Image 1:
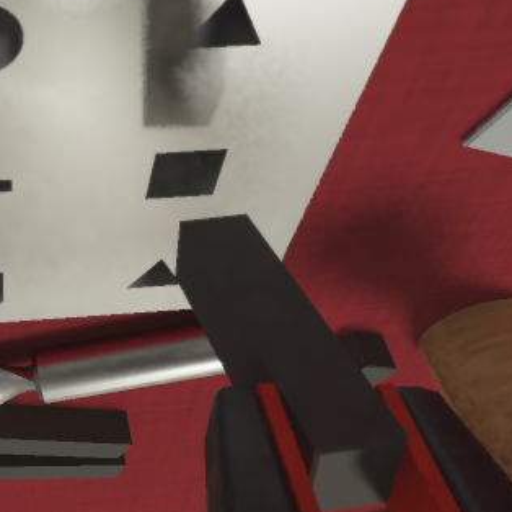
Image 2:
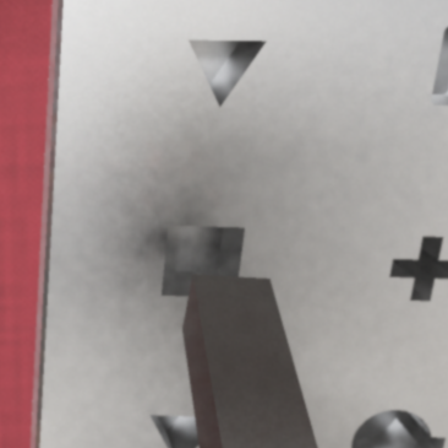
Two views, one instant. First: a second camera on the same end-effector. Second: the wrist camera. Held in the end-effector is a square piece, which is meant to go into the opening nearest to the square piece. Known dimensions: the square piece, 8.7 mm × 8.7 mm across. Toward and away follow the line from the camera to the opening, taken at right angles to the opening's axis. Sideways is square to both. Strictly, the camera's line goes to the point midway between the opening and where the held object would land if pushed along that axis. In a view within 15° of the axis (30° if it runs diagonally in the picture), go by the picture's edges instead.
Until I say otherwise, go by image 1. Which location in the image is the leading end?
(209, 244)
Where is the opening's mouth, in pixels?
(185, 174)
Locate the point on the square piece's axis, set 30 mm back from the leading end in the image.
(319, 421)
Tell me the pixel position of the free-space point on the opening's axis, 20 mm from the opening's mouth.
(222, 298)
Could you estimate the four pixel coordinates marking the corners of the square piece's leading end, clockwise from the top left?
(178, 219), (245, 212), (237, 267), (173, 275)
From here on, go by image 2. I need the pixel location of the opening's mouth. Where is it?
(202, 262)
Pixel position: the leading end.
(224, 302)
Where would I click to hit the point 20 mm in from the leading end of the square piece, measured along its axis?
(251, 431)
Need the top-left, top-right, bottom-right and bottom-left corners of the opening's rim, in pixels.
(168, 225), (245, 227), (236, 298), (161, 295)
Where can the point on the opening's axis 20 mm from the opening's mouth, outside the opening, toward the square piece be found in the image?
(242, 320)
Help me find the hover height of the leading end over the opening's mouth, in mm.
12.4 mm
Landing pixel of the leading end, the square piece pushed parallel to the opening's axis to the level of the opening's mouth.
(201, 268)
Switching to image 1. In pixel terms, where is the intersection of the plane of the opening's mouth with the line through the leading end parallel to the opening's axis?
(186, 170)
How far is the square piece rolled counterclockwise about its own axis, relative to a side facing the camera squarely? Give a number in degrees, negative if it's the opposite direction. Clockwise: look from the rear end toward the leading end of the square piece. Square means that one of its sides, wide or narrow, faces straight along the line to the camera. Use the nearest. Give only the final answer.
-30
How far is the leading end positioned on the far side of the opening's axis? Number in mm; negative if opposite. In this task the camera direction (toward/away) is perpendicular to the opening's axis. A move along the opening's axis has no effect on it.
-0.8
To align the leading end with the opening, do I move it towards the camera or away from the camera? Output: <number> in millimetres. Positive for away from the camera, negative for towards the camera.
0.8
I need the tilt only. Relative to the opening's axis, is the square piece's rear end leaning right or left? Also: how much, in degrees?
right, 10°
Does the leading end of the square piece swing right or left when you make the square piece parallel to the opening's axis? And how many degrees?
right, 10°
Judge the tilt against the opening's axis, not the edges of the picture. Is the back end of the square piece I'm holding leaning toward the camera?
Yes.
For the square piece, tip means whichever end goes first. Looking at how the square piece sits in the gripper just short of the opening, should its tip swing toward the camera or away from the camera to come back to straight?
Its tip should swing 17° toward the camera.
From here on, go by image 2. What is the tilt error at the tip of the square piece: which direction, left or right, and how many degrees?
Right, 3°
